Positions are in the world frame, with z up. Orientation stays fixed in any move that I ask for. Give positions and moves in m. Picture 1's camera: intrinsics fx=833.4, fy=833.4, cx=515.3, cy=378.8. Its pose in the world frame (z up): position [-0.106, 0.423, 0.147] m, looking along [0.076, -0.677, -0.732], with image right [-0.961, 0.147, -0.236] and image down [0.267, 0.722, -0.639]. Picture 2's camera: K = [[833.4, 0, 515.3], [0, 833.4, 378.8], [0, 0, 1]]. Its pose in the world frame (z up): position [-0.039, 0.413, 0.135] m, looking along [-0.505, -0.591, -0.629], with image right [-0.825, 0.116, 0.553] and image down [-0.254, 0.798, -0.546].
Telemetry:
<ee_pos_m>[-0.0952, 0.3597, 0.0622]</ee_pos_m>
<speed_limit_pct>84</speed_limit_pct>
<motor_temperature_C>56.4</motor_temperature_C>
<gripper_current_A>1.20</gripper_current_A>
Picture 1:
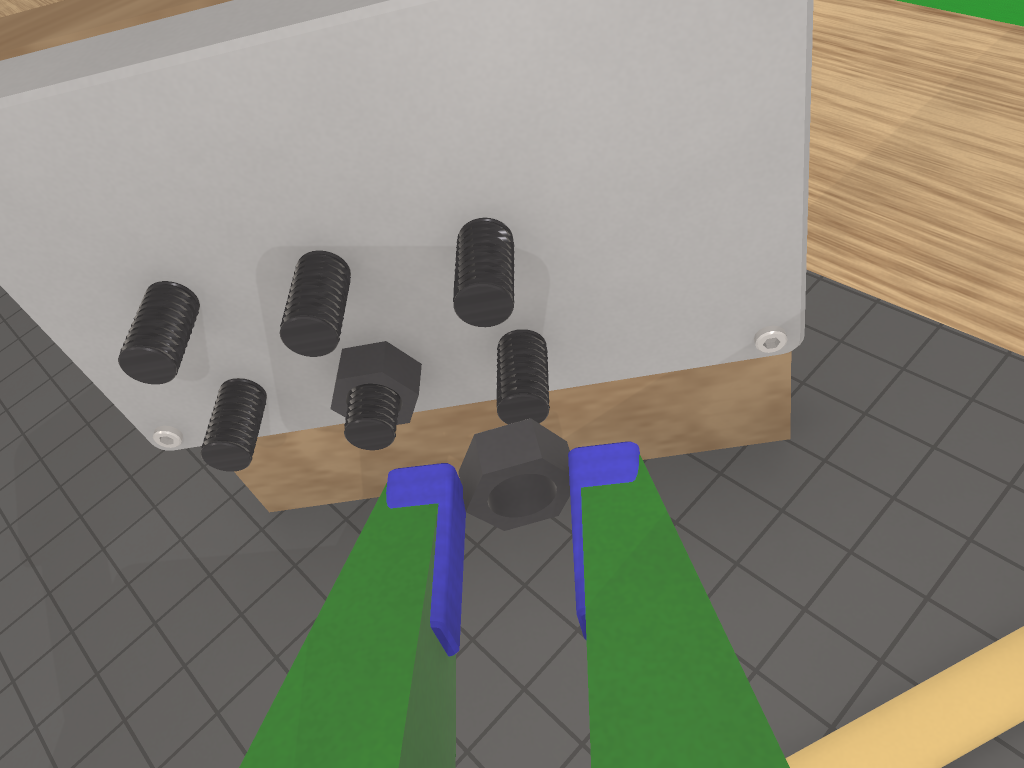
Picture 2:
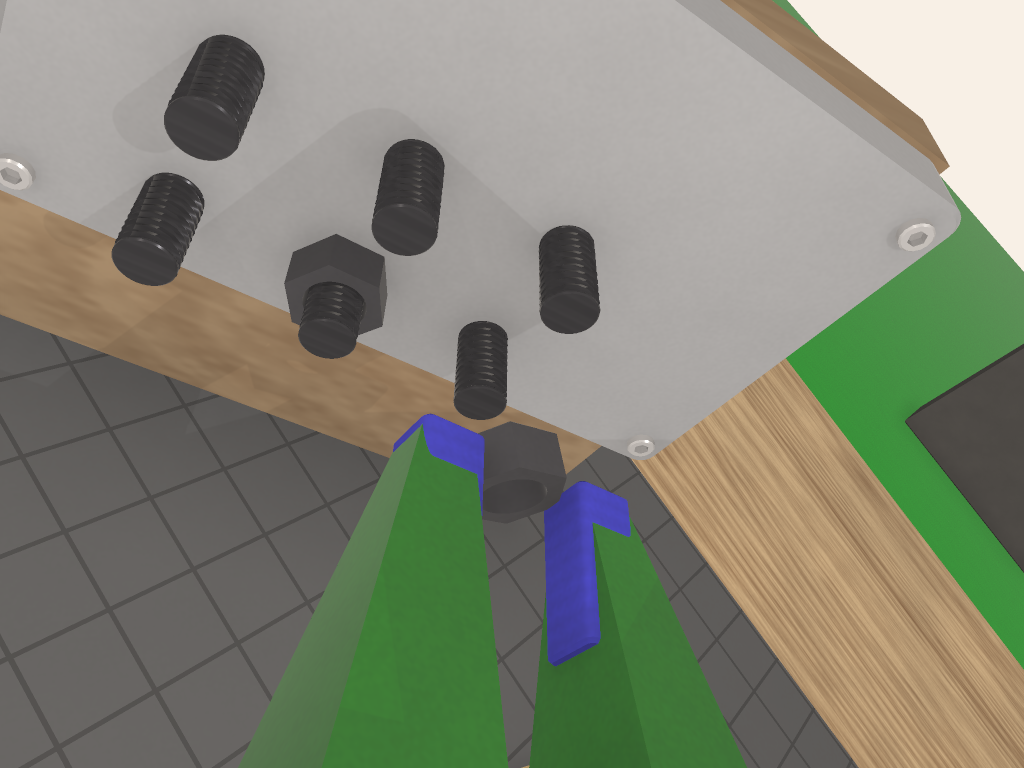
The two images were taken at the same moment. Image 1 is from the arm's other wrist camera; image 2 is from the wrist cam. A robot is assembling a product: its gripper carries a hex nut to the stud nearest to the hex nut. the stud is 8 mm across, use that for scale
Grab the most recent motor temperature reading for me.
56.4 C
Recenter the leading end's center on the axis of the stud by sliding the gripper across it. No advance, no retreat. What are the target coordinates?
[-0.0952, 0.3597, 0.0554]
